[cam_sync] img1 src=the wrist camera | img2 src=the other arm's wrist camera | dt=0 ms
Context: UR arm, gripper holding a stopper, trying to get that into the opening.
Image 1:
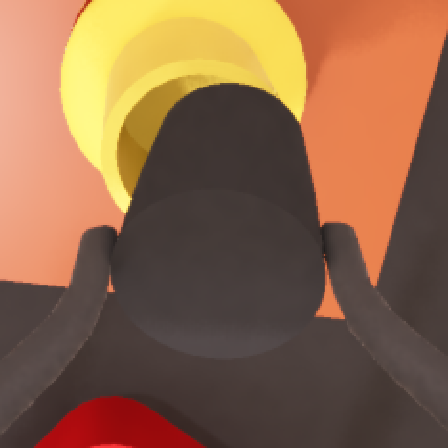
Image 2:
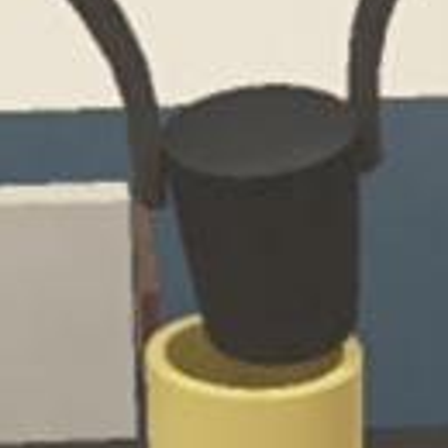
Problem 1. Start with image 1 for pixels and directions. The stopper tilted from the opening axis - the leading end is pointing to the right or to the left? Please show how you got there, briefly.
Leading end at (231, 149)
30 mm back along its center line: (221, 240)
If it were straight, that would be at (249, 209)
The difference has a component of 34.7 px to the left
At about 5.94 px/mm, that's 34.7 / 5.94 = 5.8 mm
Its rear end leans asin(5.8 / 30) = 11° that way, so its leading end points to the right
Final answer: right
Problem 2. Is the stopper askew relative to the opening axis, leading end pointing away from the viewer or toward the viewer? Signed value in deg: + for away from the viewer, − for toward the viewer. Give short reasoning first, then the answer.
Leading end at (231, 149)
30 mm back along its center line: (221, 240)
If it were straight, that would be at (249, 209)
The difference has a component of 26.0 px away from the viewer
At about 5.39 px/mm, that's 26.0 / 5.39 = 4.8 mm
Its rear end leans asin(4.8 / 30) = 9° that way, so its leading end points toward the viewer
Final answer: -9
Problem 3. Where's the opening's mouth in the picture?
(199, 155)
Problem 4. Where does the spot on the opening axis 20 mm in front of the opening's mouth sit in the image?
(206, 192)
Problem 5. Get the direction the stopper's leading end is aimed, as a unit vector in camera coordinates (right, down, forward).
[0.06, -0.57, 0.82]
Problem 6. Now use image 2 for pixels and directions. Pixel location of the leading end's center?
(279, 316)
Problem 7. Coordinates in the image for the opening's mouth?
(253, 350)
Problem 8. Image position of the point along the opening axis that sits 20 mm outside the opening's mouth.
(251, 246)
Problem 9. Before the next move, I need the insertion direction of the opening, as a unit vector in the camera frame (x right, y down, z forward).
[0.03, 0.99, 0.16]
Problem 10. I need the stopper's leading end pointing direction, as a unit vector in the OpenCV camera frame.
[0.14, 0.91, 0.38]
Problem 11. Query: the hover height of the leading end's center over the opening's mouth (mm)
4.7
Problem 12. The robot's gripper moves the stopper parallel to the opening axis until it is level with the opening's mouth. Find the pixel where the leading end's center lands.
(280, 340)
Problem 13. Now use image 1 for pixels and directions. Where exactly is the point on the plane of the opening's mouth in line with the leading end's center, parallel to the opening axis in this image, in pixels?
(228, 141)
